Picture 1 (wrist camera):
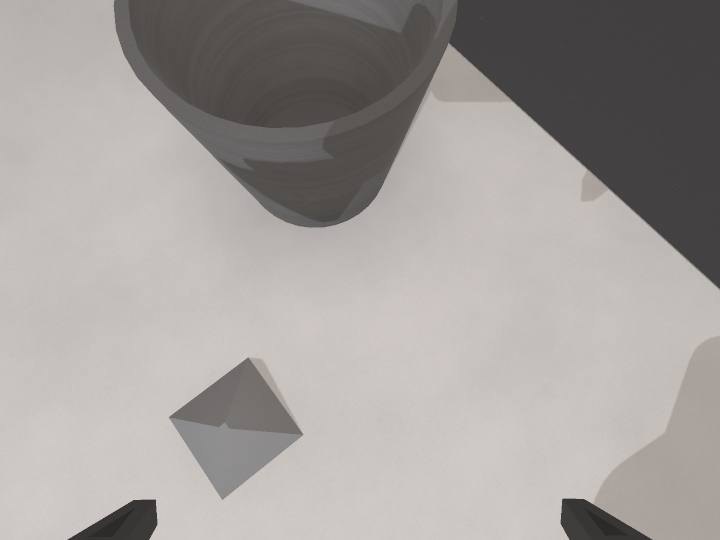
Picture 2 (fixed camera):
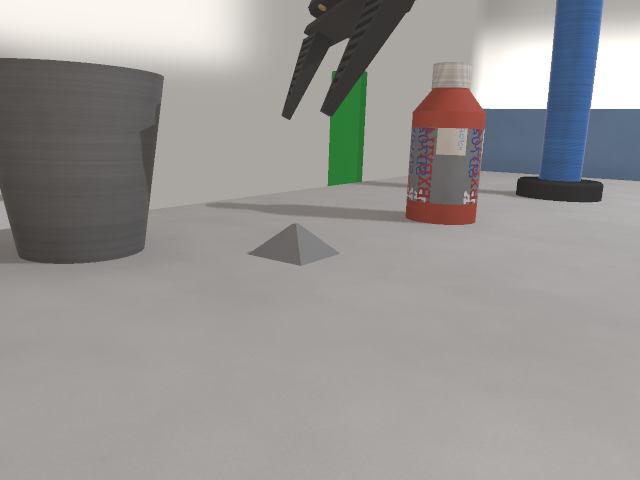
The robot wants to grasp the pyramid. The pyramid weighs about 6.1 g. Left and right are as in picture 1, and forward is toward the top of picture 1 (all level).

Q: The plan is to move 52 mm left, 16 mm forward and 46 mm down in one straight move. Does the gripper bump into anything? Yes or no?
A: No
